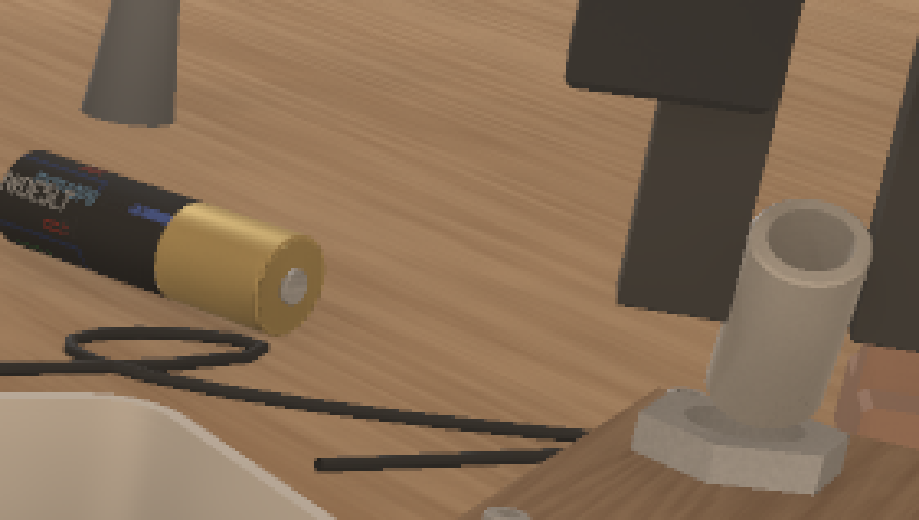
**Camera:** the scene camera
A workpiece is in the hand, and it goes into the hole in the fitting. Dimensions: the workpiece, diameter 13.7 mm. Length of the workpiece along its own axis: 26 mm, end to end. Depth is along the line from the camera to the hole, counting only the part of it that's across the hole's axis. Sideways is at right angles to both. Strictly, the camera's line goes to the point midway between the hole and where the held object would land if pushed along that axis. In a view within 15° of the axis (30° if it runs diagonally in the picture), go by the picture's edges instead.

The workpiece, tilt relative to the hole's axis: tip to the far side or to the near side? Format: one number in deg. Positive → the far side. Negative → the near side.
+35
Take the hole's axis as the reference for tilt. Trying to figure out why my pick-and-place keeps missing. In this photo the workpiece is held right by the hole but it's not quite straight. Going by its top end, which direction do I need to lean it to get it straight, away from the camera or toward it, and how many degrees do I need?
Away from the camera, 35°
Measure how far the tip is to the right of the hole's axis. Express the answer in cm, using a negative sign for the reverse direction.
+0.12
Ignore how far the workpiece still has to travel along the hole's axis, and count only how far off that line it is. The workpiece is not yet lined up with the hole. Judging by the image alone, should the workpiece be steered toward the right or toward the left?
Toward the left
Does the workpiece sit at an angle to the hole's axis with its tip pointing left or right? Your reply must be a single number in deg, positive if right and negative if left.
-3
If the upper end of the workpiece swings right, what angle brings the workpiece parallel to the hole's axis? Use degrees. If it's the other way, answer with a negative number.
-3
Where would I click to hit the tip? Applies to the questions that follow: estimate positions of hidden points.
[764, 385]
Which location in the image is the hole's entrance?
[744, 423]
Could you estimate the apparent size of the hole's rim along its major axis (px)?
124
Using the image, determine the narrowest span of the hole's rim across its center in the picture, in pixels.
29
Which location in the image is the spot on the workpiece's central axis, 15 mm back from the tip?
[791, 302]
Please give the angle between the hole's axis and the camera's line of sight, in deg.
76
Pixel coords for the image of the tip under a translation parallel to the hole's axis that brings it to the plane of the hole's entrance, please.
[755, 424]
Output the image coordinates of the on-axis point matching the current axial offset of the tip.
[754, 384]
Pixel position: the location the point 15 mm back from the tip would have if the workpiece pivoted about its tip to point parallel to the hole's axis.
[794, 264]
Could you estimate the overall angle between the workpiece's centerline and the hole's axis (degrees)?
35
